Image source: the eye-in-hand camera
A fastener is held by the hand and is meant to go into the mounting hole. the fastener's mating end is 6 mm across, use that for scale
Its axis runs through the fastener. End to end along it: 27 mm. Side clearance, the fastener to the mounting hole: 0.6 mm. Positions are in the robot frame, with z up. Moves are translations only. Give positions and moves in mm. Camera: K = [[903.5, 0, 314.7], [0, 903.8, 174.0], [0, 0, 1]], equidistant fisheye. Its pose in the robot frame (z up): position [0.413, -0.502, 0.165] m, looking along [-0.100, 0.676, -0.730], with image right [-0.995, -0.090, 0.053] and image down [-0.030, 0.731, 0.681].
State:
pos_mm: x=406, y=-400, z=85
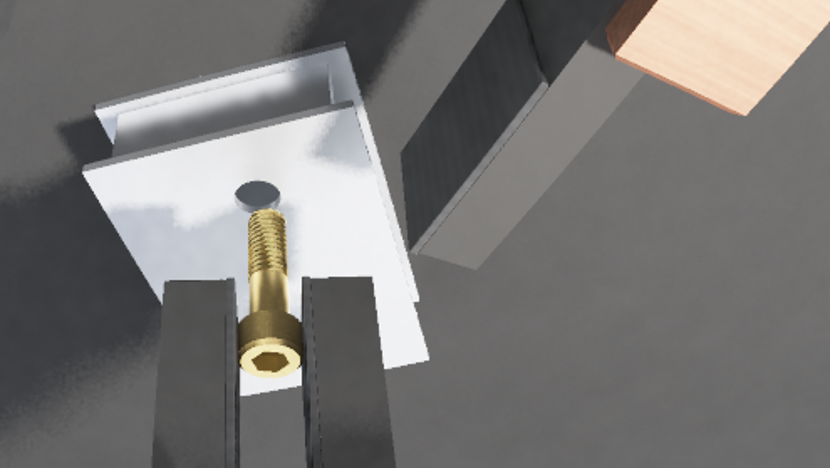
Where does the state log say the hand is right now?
x=406, y=-400, z=85

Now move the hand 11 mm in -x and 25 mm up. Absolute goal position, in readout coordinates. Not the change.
x=395, y=-400, z=110

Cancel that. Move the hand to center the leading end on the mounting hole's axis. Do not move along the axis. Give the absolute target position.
x=408, y=-403, z=85
